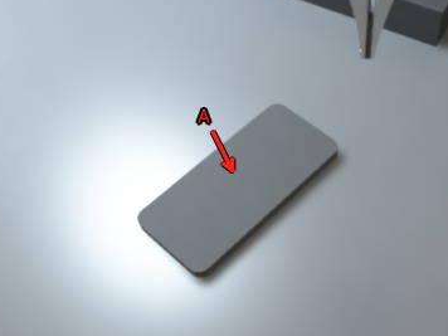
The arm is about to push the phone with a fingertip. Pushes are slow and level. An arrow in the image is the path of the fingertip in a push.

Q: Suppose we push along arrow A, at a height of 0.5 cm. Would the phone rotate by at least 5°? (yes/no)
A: no
